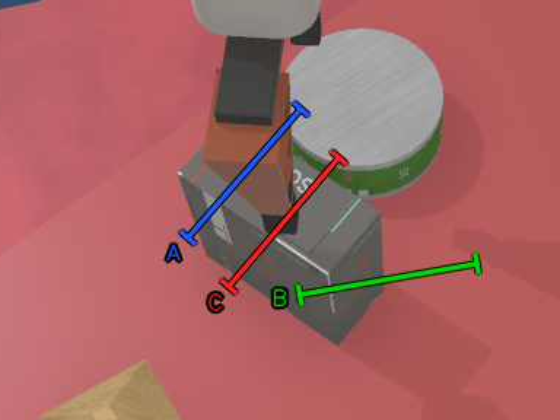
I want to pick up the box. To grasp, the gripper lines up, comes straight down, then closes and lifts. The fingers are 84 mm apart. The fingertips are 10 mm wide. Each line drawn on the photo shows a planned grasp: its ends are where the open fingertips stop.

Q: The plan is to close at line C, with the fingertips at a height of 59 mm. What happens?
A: It's held firmly, and lifts cleanly.
